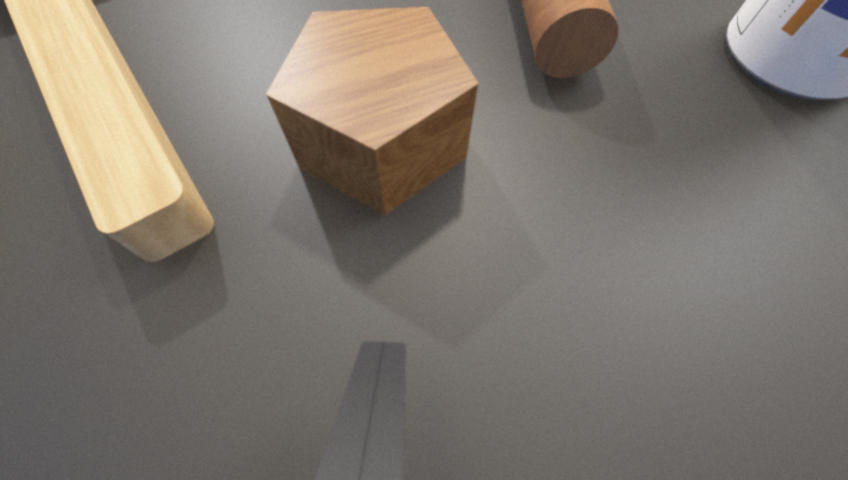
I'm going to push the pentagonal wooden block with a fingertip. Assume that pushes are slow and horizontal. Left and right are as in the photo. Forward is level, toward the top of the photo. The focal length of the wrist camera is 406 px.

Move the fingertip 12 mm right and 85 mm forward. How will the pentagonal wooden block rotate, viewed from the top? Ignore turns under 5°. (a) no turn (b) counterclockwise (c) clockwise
b

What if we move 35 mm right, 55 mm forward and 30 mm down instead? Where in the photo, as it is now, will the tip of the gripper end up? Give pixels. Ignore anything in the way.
(488, 222)

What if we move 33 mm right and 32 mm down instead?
(495, 374)

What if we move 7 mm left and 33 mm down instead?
(370, 374)

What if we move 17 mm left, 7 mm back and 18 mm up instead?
(292, 372)

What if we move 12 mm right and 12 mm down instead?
(431, 363)

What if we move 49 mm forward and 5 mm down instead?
(392, 202)

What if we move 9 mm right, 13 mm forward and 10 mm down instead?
(422, 315)
